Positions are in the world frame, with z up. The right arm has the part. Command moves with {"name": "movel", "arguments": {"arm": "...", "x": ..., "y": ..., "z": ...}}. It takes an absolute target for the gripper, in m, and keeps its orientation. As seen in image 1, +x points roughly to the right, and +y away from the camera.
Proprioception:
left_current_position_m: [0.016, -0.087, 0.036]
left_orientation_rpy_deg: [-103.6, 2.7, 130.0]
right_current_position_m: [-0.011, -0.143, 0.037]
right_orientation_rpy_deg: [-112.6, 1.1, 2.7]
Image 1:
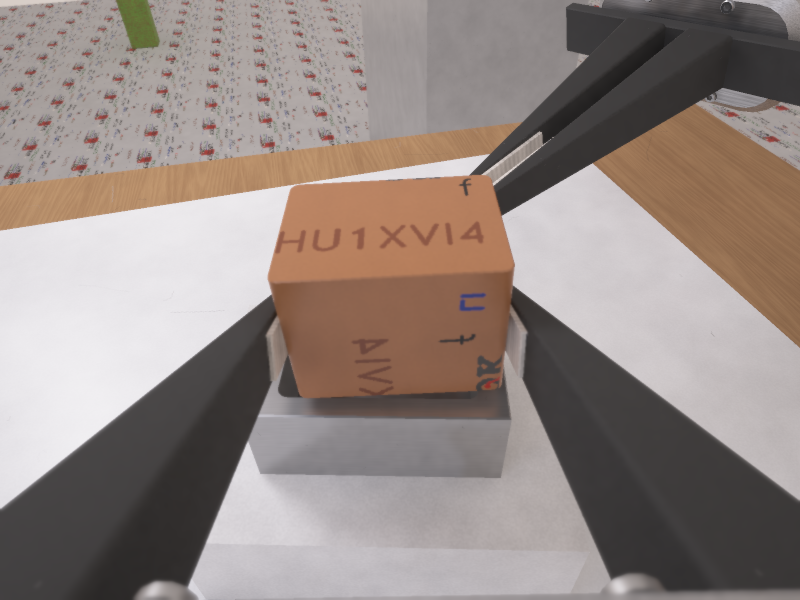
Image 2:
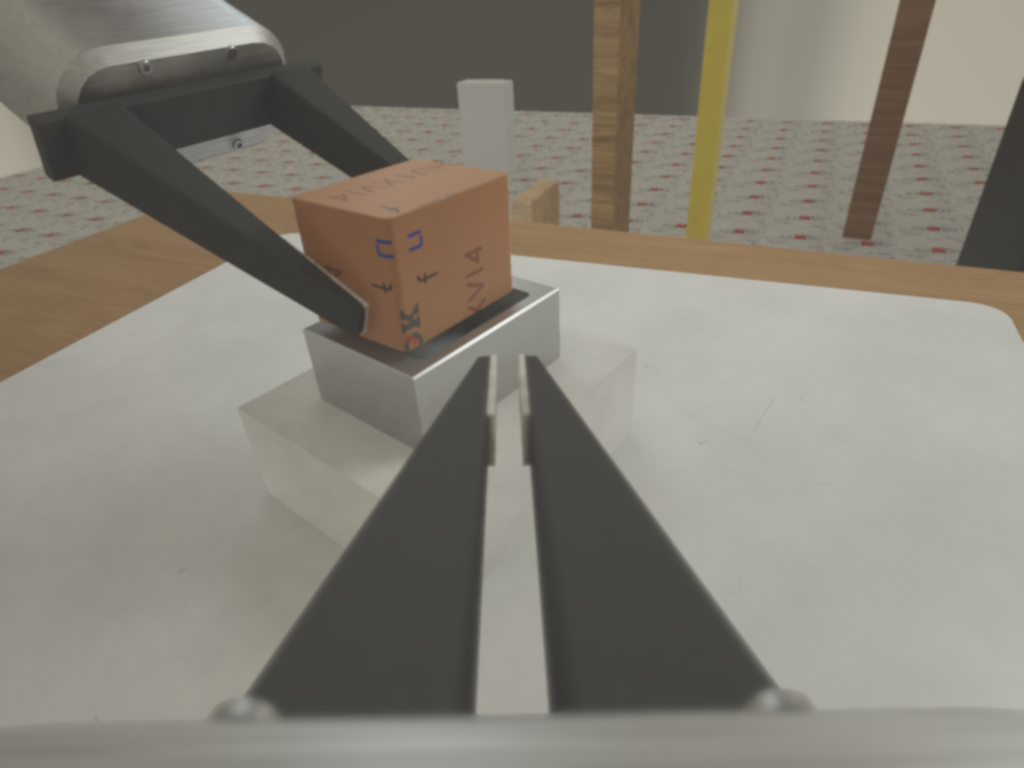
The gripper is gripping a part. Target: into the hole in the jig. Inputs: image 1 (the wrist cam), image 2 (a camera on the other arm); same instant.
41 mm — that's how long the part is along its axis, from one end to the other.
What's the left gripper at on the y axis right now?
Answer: -0.087 m
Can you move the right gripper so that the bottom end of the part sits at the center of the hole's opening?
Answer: {"name": "movel", "arguments": {"arm": "right", "x": -0.017, "y": -0.141, "z": 0.034}}
